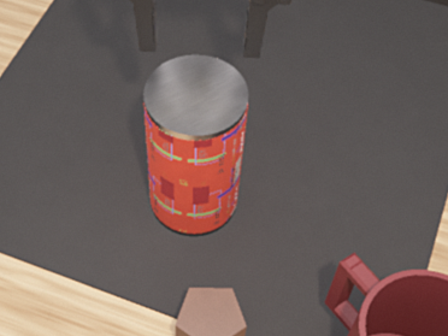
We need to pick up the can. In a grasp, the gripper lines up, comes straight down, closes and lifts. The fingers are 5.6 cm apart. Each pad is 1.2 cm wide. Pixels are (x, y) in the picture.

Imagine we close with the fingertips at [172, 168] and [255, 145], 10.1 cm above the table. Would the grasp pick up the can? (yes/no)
no
